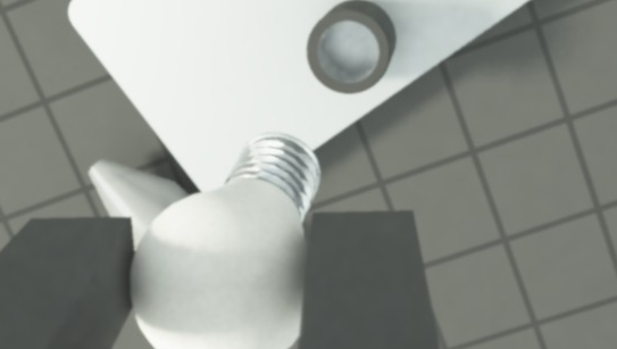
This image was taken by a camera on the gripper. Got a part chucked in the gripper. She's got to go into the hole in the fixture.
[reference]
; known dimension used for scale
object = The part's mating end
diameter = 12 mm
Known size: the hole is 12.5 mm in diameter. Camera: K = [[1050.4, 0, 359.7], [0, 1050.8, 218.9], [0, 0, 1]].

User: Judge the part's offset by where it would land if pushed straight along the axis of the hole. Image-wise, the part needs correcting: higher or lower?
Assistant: Higher
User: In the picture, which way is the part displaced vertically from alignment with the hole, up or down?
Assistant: Down
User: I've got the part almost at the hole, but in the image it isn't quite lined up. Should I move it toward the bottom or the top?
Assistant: top
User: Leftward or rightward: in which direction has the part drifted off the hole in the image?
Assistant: Leftward
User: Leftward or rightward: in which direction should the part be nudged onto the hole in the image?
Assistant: Rightward
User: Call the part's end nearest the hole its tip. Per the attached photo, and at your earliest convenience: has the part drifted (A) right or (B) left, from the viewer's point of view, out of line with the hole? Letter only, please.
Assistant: B
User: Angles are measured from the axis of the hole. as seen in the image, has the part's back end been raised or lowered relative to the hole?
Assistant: it's been lowered.
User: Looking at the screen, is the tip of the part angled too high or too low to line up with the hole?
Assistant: Too high
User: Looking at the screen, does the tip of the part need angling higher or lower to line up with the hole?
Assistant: Lower
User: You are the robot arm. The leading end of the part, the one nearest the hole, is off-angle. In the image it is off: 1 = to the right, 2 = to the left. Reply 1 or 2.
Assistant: 1
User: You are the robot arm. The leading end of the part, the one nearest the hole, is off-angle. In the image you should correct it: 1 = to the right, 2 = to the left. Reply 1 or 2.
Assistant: 2
